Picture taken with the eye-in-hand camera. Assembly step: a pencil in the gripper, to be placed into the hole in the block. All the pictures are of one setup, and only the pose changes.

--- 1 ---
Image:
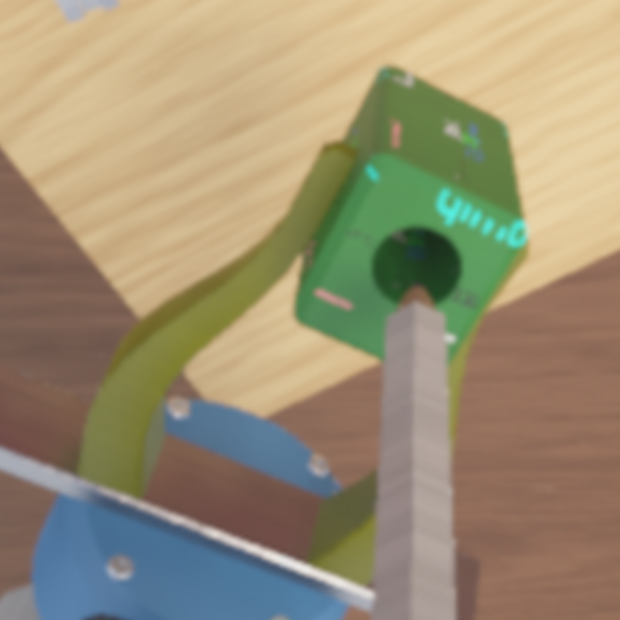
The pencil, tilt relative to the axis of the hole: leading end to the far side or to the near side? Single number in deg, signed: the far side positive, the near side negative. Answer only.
0.0

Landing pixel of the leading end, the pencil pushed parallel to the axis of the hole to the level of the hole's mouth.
(416, 268)

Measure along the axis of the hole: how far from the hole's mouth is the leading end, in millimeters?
5.5 mm

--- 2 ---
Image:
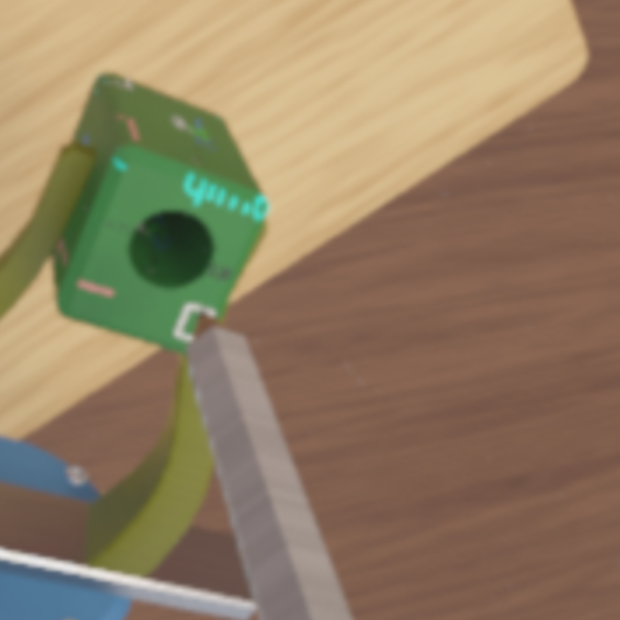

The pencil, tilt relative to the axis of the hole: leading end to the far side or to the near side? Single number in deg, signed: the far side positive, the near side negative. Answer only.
0.0

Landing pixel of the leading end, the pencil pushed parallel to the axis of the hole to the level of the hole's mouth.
(179, 242)

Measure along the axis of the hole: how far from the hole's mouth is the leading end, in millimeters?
26.4 mm

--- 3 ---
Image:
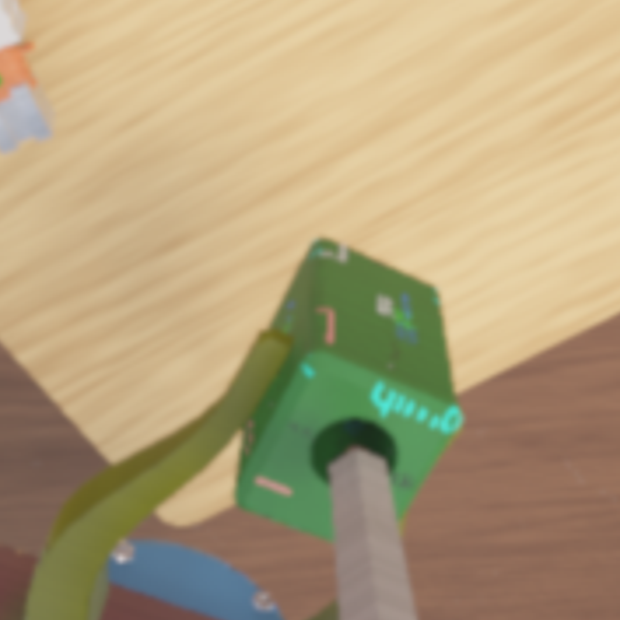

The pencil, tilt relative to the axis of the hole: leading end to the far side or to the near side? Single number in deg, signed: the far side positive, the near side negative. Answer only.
14.3

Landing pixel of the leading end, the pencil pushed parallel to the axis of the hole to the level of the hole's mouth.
(354, 446)

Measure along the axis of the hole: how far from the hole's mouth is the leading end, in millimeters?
0.3 mm

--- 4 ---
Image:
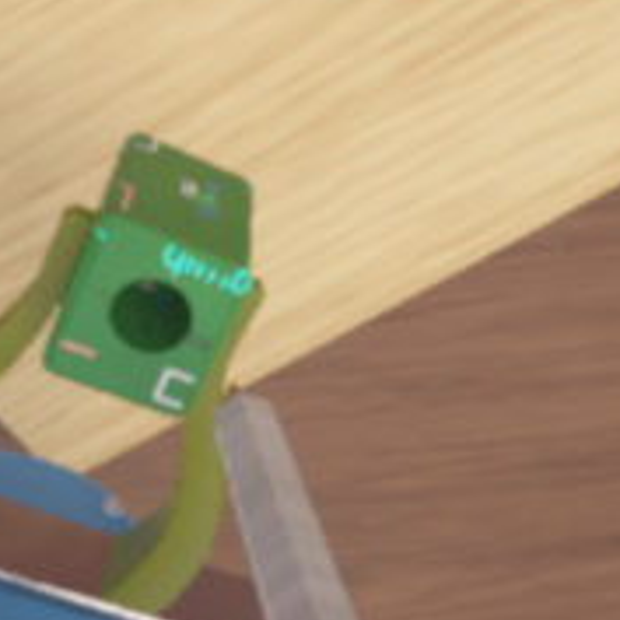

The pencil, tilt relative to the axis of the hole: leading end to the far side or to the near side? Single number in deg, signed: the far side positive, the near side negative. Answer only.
8.5

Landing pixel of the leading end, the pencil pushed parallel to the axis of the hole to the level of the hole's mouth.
(236, 310)

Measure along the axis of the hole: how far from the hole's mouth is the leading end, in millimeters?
25.9 mm

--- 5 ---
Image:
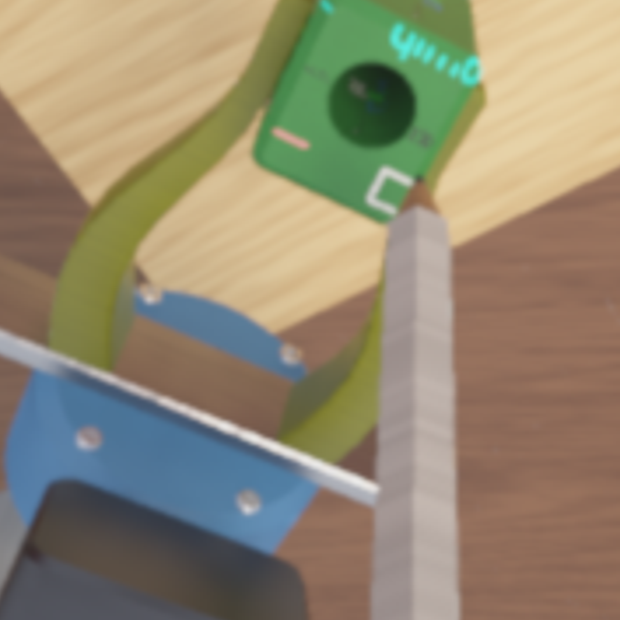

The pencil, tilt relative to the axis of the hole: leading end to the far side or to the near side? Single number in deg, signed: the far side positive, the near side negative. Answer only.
-10.3

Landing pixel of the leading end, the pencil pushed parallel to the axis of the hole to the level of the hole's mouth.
(419, 122)

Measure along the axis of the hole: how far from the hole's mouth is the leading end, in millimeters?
22.3 mm
